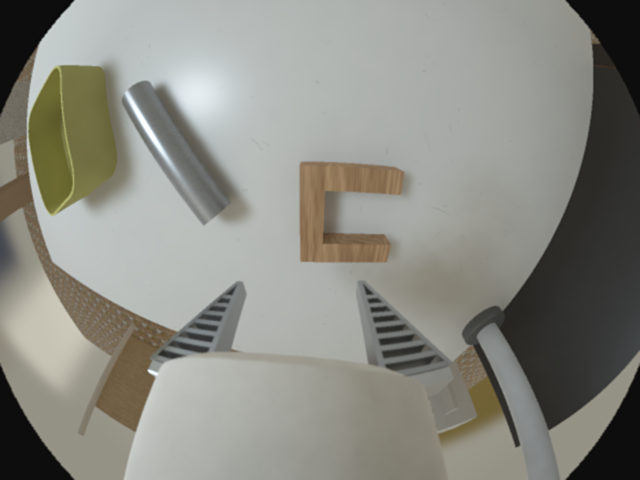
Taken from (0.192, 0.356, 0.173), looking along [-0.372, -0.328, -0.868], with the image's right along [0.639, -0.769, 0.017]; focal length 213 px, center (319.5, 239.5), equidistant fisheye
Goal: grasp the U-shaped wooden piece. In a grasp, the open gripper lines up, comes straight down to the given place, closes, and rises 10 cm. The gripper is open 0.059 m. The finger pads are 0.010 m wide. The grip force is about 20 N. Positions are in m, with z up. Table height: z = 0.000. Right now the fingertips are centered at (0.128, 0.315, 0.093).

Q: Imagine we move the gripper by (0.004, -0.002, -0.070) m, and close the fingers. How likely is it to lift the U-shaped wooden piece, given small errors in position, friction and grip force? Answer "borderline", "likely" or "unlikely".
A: unlikely
